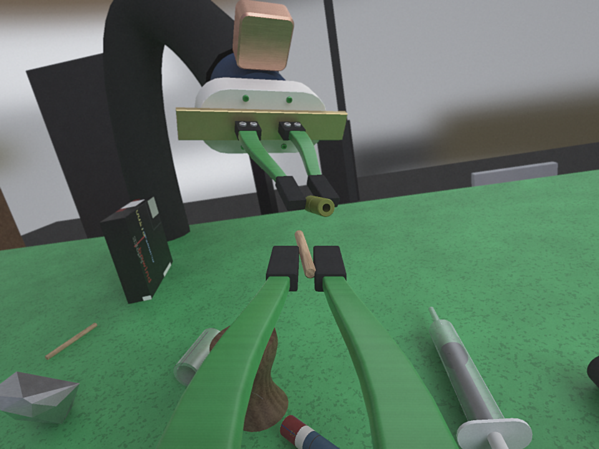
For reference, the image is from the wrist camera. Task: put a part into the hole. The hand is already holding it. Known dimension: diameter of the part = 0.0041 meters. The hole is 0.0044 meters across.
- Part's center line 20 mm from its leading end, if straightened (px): [314, 242]
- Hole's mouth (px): [326, 207]
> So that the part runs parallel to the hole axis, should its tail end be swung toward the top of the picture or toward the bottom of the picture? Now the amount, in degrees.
11 deg up
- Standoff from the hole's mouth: 11.0 mm
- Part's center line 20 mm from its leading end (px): [303, 248]
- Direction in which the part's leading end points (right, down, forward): [-0.09, -0.25, 0.96]
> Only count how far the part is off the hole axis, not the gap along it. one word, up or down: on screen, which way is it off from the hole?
down
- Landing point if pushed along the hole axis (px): [291, 230]
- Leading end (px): [298, 234]
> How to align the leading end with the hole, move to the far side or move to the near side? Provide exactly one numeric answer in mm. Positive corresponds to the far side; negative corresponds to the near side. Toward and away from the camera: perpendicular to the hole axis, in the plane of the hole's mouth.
13.3
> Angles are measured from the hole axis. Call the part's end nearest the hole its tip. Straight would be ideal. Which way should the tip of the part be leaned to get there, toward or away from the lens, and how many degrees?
Toward the lens, 11°
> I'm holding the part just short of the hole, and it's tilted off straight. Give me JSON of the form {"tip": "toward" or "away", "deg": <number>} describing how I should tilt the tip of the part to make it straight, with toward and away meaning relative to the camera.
{"tip": "toward", "deg": 11}
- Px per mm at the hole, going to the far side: 1.8
